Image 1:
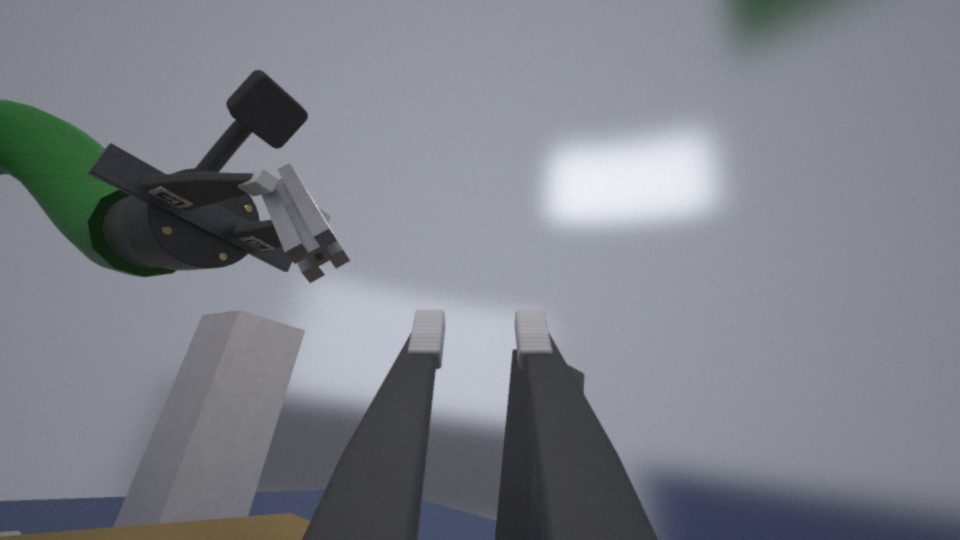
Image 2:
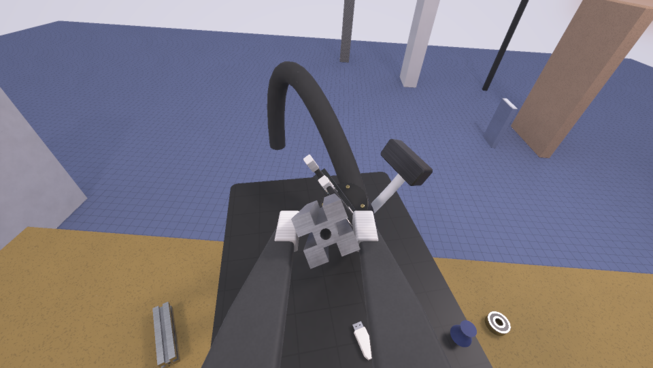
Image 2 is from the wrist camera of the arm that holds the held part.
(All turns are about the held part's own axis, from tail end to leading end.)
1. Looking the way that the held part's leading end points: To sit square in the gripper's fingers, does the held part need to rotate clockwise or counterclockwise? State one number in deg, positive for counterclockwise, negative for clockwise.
-21
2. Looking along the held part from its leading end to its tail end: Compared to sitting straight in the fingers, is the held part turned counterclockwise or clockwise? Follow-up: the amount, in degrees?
21° clockwise
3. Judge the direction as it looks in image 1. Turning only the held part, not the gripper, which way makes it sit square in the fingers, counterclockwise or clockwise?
Counterclockwise
